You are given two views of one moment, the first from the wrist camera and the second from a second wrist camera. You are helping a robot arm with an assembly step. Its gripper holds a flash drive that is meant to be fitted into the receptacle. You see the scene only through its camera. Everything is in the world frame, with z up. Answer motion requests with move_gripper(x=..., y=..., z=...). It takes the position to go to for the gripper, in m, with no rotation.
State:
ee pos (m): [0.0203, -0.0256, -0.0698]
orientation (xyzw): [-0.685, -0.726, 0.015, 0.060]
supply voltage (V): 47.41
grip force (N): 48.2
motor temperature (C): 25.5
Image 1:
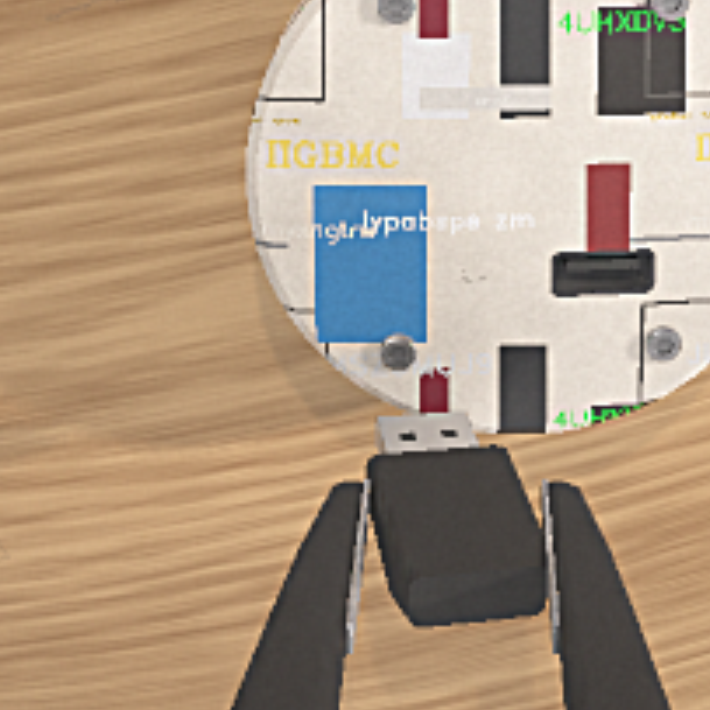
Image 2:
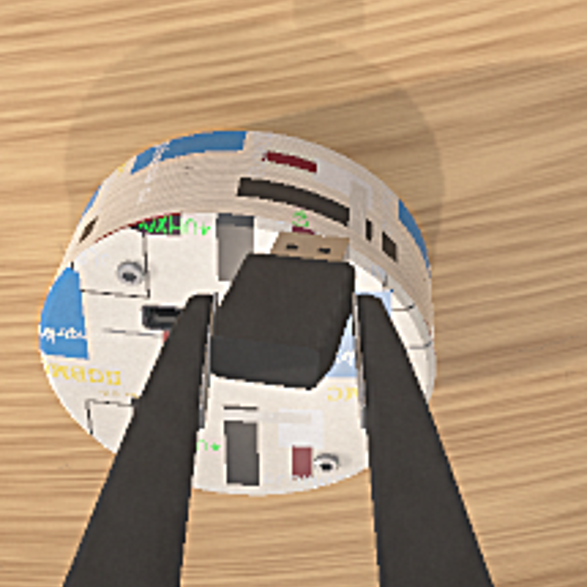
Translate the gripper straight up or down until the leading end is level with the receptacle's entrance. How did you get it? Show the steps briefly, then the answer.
Now at [0.0203, -0.0256, -0.0698]
Move by [0.0000, 0.0000, -0.0024]
x: 0.0203 + 0.0000 = 0.0203
y: -0.0256 + 0.0000 = -0.0256
z: -0.0698 - 0.0024 = -0.0722
Answer: move_gripper(x=0.0203, y=-0.0256, z=-0.0722)
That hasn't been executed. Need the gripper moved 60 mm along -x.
move_gripper(x=-0.0397, y=-0.0256, z=-0.0698)
